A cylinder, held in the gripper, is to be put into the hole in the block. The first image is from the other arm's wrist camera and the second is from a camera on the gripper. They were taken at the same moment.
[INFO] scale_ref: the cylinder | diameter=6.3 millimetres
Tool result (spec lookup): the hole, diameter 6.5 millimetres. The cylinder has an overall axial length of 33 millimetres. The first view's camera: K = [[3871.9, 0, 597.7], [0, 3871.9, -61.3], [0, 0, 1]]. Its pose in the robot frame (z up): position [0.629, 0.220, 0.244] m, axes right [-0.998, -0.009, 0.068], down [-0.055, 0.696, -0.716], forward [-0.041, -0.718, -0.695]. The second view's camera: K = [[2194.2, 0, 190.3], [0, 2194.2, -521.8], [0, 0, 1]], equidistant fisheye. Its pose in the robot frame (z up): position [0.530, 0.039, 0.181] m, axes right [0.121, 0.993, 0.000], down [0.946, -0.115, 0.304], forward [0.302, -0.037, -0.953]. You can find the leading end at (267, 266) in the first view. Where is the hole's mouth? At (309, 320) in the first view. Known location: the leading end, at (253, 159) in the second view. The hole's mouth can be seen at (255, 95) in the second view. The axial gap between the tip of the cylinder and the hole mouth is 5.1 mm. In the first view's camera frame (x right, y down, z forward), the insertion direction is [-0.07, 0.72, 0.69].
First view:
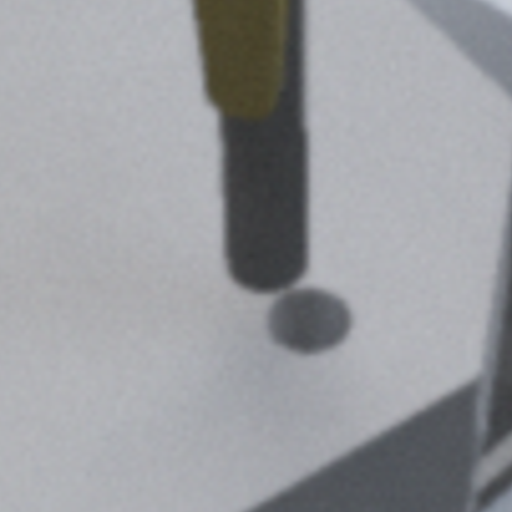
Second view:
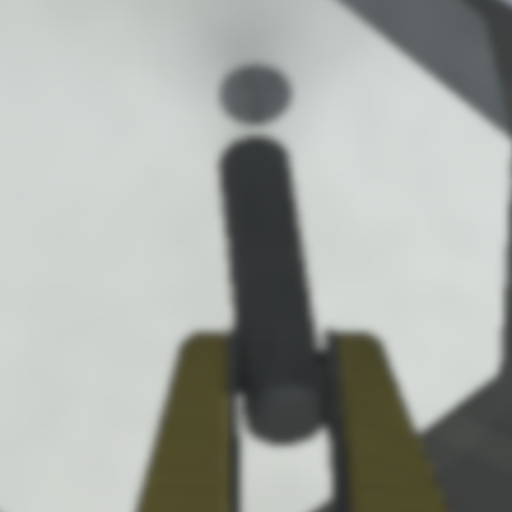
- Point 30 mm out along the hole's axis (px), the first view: (316, 40)
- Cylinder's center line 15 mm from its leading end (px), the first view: (263, 135)
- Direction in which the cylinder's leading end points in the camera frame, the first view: [-0.04, 0.68, 0.73]
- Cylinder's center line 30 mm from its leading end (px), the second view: (283, 393)
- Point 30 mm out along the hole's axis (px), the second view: (265, 312)
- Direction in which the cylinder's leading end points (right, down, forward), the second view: [-0.05, -0.32, 0.95]
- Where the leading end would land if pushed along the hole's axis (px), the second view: (252, 125)
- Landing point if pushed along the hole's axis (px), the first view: (266, 311)

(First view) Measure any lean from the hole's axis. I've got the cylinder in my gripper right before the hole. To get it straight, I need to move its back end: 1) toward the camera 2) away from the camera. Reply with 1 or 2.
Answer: 2

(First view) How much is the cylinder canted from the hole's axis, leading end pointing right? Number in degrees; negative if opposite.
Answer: 1

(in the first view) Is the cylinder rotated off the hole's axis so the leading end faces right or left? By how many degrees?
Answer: Right, 1°

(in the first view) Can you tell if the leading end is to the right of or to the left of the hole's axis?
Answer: Left

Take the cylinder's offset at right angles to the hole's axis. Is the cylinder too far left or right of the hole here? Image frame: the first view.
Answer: left

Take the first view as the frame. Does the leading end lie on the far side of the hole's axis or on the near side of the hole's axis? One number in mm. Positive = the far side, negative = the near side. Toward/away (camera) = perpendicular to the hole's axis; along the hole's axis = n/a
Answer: 1

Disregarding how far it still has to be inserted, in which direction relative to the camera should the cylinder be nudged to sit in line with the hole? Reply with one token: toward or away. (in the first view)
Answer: toward

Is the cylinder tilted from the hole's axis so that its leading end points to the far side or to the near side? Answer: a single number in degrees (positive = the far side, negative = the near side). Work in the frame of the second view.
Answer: -1
